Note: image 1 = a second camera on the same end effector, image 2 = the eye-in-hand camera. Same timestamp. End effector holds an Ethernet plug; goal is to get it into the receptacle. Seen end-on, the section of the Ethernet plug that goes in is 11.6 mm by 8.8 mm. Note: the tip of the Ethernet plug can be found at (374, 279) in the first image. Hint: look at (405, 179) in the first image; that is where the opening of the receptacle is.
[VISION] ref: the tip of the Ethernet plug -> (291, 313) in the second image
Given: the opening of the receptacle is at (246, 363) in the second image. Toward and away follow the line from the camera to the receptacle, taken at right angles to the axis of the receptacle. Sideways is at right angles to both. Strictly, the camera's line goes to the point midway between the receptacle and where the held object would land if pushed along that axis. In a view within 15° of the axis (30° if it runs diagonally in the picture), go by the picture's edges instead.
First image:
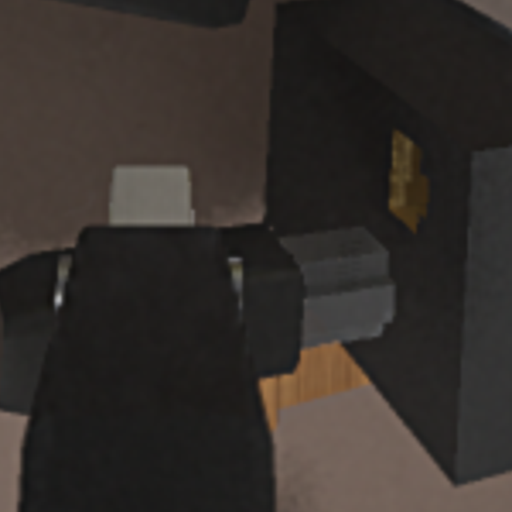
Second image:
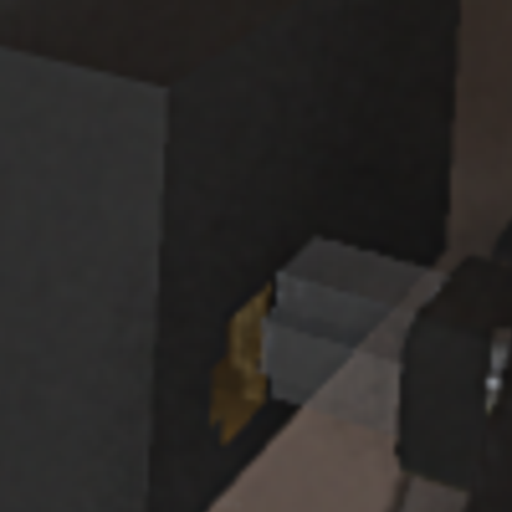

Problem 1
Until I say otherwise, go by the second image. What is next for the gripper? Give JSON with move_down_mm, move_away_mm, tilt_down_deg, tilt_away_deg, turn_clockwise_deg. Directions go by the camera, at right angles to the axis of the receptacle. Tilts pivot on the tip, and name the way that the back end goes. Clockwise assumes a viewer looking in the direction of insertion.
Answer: {"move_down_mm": 5.0, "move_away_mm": 10.5, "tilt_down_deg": -1, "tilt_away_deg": -1, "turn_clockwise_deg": 0}
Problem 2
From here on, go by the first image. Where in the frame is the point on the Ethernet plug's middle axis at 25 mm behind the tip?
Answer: (212, 305)
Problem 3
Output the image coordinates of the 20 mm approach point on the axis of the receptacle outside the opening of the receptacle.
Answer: (285, 198)
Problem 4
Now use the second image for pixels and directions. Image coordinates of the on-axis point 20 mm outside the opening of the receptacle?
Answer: (426, 419)
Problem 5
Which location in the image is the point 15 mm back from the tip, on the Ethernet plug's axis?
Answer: (434, 357)
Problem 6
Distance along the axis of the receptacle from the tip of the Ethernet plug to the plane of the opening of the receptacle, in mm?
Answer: 8 mm
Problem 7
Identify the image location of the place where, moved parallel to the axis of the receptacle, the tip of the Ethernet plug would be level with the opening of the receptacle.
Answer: (218, 292)
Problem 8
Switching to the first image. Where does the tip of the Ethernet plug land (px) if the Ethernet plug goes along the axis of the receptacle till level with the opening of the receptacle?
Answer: (422, 270)
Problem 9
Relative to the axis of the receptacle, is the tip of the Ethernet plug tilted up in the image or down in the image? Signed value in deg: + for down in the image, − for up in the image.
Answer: 1
